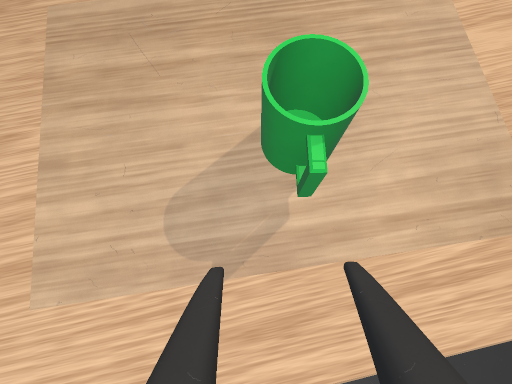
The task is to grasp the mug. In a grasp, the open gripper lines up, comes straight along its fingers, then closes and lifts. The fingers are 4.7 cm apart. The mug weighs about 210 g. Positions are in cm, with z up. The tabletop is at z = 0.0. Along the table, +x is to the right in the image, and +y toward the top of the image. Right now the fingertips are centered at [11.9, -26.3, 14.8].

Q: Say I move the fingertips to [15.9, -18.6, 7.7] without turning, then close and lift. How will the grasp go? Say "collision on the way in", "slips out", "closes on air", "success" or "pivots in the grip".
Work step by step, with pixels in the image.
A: Open fingertips: [297, 157] and [363, 155]
Their height above the table: 7.7 cm
Way in: clear.
The fingers overlap it by 1.5 cm from their tips.
Width at the pads: 1.3 cm
Once gripped, the pads press on it head-on.
Weight: about 210 g
Center of mass: [303, 125]
The pads can hold that.
Answer: success
